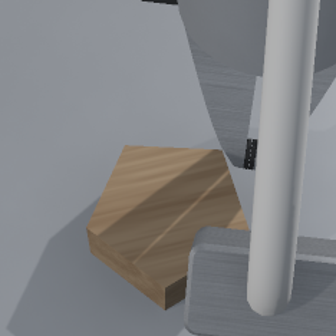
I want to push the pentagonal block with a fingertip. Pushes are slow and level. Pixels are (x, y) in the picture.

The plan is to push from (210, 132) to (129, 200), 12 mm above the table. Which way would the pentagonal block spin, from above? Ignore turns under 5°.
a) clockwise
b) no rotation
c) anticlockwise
c
